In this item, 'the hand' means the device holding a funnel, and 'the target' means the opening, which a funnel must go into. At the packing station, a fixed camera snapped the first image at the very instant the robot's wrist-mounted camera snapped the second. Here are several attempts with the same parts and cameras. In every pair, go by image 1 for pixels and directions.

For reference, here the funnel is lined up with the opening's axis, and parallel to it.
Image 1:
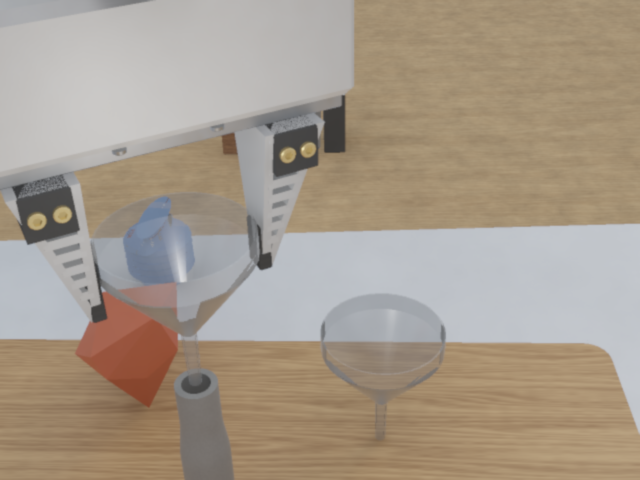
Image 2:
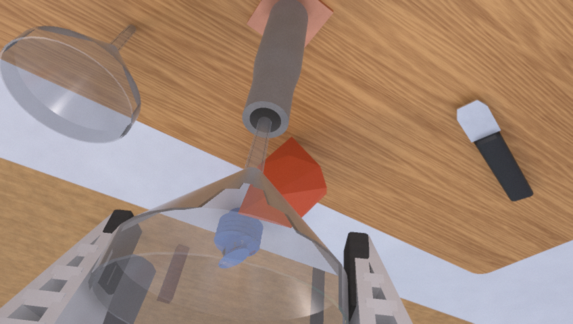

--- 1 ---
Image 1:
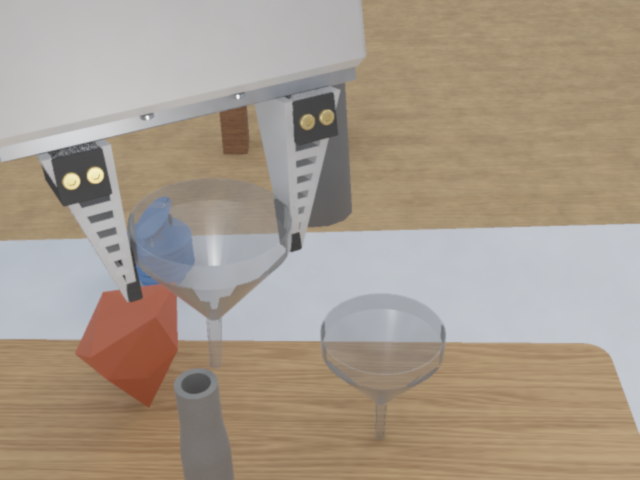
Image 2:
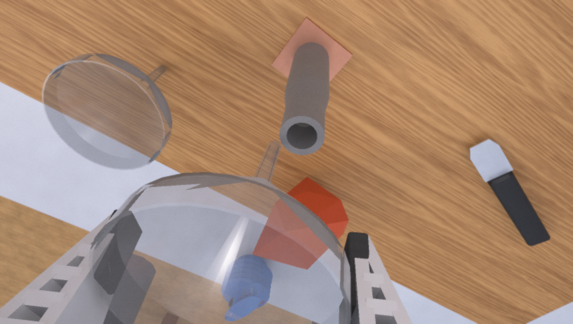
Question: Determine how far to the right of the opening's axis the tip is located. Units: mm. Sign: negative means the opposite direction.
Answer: 9.3

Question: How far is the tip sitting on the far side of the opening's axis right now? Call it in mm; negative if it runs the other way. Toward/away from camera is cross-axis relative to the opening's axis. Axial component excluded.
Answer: 7.0

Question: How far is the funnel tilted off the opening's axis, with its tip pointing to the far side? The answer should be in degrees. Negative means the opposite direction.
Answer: 1

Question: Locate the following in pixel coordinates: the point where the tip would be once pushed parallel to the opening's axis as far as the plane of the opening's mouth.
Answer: (216, 368)

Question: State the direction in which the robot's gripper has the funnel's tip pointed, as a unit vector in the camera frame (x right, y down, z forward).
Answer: [-0.04, 0.83, 0.56]

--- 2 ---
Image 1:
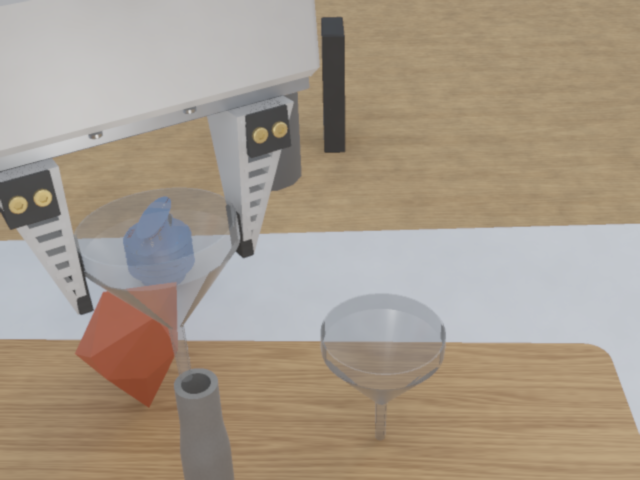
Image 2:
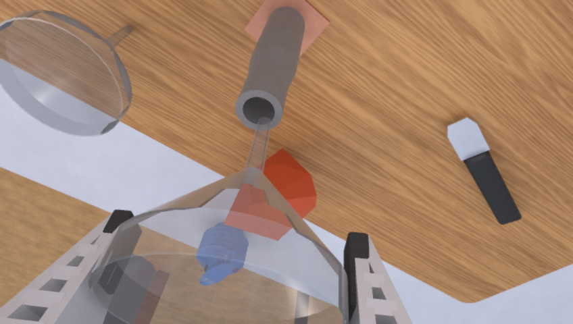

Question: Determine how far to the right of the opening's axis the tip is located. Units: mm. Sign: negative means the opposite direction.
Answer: -3.6

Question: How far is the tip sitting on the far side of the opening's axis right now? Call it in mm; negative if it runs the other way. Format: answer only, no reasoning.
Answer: 3.1

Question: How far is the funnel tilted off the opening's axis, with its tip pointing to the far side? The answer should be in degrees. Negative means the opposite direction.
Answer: -5

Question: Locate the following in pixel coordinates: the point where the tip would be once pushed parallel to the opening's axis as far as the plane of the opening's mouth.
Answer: (186, 379)

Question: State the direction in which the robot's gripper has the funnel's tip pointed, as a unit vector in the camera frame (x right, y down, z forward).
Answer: [0.08, 0.86, 0.50]
